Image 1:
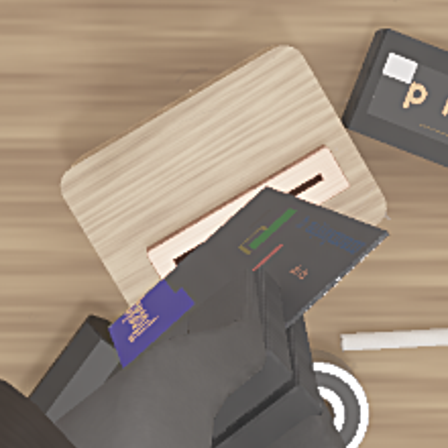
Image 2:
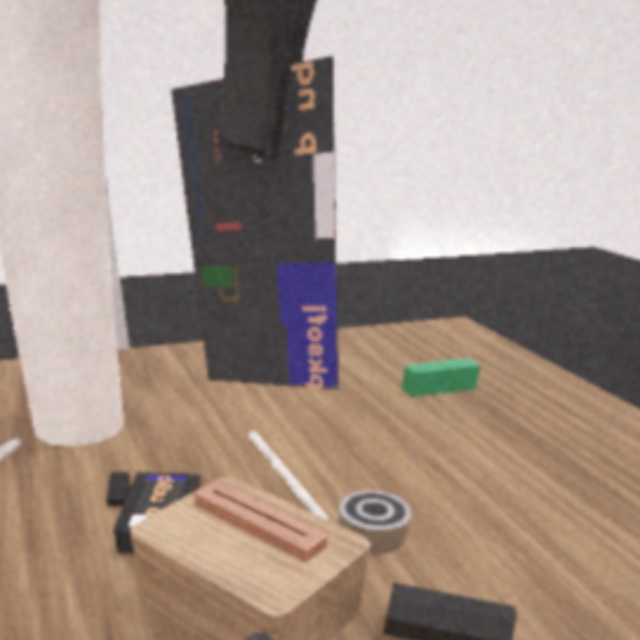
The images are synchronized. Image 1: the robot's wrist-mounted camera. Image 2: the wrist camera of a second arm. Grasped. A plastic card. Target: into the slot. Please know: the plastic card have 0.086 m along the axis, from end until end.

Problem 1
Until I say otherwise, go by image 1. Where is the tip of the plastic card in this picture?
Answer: (189,256)

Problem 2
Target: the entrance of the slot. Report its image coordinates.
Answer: (248,219)

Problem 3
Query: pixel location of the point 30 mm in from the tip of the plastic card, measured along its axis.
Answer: (211,278)

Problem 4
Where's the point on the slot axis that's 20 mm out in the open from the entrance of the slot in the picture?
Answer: (253,231)

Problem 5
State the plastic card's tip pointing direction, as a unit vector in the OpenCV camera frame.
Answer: [-0.18, -0.03, 0.98]

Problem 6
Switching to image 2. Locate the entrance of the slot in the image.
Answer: (257,512)

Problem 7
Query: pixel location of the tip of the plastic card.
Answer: (269,384)

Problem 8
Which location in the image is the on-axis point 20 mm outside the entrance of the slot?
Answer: (257,472)

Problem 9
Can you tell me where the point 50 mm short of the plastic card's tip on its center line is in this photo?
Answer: (257,222)

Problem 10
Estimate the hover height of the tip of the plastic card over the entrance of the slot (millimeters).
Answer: 66.7 mm

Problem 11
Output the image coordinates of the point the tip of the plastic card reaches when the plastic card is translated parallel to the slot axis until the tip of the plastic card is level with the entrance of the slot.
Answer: (267,537)

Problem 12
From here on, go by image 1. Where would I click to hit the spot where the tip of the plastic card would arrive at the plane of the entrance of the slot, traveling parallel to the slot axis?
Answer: (185,213)

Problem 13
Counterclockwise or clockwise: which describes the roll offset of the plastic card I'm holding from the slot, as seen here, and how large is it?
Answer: Counterclockwise, 10°.

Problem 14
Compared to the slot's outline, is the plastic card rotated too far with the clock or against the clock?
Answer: against

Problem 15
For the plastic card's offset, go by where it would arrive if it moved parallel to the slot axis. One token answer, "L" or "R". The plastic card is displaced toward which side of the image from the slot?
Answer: L

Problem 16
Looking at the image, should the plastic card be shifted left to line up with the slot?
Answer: No

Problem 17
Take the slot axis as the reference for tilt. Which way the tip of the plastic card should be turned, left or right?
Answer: It should be turned to the right.

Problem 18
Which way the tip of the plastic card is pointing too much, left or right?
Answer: It points too much to the left.

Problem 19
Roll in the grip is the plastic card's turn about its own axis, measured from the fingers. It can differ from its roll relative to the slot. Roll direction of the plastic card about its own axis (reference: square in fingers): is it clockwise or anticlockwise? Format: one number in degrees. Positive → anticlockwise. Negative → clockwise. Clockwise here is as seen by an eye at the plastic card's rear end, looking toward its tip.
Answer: 0

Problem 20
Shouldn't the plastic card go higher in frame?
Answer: No

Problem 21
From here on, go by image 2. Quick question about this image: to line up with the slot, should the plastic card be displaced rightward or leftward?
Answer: It should be displaced leftward.

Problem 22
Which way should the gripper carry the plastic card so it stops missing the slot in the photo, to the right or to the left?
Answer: It should carry it to the left.

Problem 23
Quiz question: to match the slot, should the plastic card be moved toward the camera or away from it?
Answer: Away from it
